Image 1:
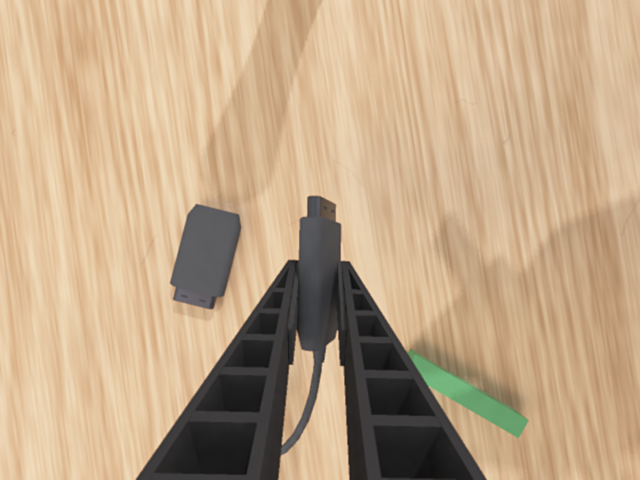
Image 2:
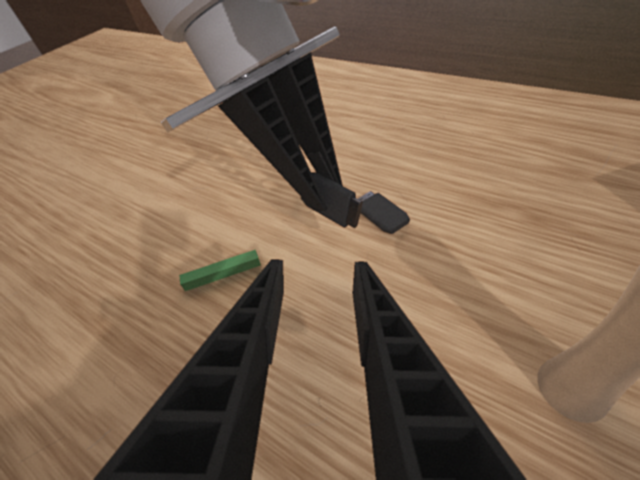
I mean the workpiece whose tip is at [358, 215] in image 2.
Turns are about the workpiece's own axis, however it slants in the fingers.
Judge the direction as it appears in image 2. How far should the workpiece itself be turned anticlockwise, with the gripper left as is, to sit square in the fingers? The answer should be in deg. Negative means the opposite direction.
19
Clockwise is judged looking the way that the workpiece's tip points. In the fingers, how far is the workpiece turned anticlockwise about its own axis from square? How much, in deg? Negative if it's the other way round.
19
